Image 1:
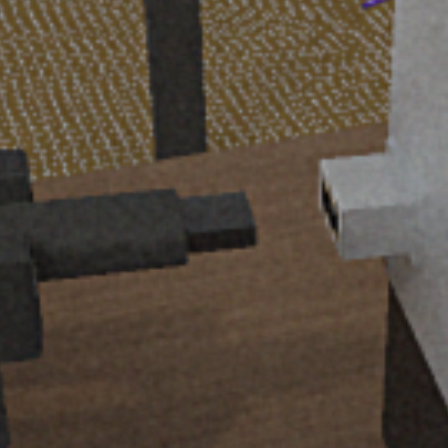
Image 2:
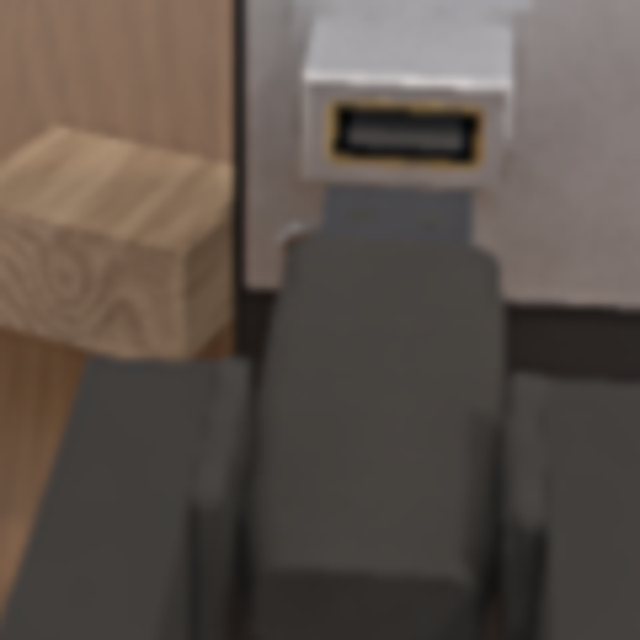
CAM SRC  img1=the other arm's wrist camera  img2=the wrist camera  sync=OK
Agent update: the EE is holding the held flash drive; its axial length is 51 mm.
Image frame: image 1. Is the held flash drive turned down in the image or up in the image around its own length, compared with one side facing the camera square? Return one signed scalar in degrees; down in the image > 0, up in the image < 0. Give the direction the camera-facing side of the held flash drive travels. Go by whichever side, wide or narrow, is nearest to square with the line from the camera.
+32

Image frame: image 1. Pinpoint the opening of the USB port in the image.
(330, 209)

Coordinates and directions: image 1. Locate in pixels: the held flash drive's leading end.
(251, 218)

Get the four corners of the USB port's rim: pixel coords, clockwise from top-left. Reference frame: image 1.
(322, 179), (338, 215), (337, 240), (322, 203)

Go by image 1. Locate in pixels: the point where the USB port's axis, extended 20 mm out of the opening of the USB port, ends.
(217, 221)

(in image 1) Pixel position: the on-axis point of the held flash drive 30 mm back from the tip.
(75, 236)

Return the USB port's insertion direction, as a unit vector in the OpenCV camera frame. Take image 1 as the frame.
[0.96, -0.11, 0.24]

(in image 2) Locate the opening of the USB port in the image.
(405, 134)

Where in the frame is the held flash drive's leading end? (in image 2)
(398, 210)

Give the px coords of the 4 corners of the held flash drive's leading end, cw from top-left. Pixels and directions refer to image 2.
(324, 181), (474, 189), (471, 239), (323, 231)

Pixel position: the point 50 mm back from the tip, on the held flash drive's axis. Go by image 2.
(365, 598)

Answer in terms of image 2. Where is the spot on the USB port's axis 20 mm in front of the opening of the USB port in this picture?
(395, 243)

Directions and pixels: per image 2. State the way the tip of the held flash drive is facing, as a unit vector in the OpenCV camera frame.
[0.05, -0.46, 0.89]

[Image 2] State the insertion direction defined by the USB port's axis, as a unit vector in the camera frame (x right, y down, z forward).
[0.05, -0.46, 0.89]

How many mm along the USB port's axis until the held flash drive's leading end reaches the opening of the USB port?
14.1 mm

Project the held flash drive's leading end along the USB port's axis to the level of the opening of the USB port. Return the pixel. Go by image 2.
(405, 136)

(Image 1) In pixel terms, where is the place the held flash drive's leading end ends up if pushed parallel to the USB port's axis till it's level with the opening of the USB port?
(330, 210)
